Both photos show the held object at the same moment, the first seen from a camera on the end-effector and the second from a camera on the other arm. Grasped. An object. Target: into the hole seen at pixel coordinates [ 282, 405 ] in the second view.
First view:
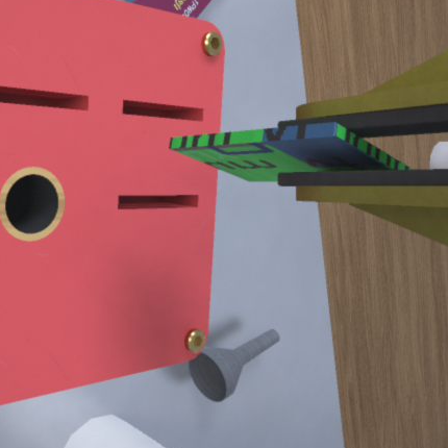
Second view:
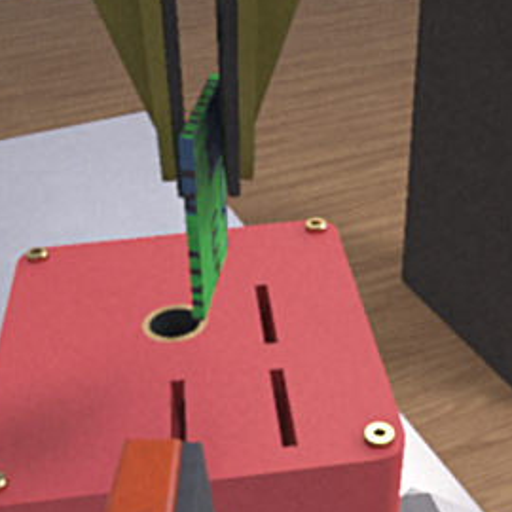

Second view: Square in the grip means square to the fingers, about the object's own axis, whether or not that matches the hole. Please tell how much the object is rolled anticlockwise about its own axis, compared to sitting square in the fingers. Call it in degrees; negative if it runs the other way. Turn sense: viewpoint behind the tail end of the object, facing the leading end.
-14
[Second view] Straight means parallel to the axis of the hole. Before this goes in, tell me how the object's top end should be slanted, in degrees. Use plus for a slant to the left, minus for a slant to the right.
+5°
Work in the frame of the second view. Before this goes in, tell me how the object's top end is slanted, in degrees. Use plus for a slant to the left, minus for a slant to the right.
-5°
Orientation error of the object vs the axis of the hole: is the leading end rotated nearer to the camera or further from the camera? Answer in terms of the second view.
further
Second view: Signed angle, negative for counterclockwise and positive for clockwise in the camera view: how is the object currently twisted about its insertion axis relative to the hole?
14°
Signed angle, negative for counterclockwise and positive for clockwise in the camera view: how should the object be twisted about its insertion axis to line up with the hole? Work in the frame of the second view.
-14°
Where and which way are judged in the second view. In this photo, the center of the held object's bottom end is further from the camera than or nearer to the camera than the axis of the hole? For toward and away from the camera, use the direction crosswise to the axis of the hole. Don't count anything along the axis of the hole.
further
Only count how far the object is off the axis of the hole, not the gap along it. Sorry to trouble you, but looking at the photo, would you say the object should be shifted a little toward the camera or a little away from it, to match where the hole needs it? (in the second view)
toward
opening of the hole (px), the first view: [165, 111]
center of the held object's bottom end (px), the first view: [211, 161]
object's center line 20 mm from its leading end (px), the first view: [304, 156]
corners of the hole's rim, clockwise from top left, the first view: [123, 99], [203, 108], [202, 121], [122, 114]
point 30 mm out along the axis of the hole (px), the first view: [268, 106]
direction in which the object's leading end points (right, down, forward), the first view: [-0.62, 0.00, 0.79]
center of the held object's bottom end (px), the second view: [211, 282]
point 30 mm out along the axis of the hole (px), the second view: [272, 274]
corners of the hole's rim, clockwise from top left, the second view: [268, 369], [283, 367], [298, 445], [282, 447]
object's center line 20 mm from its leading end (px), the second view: [206, 179]
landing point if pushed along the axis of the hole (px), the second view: [226, 385]
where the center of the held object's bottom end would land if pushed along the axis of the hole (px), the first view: [133, 156]
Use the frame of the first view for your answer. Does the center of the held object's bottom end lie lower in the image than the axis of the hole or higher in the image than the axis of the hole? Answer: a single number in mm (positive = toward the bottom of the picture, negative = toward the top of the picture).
+10.5
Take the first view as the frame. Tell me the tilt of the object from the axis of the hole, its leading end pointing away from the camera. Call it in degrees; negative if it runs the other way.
-4
